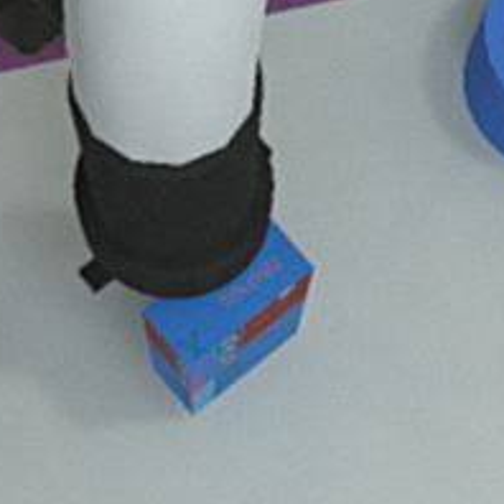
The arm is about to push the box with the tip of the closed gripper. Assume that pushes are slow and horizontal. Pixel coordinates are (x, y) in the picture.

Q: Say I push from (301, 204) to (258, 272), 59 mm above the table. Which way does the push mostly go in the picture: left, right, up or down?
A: down

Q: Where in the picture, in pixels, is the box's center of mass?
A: (226, 322)

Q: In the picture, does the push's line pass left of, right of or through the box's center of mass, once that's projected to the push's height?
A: Through it

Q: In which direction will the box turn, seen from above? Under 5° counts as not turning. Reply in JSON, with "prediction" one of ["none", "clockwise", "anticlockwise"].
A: {"prediction": "none"}
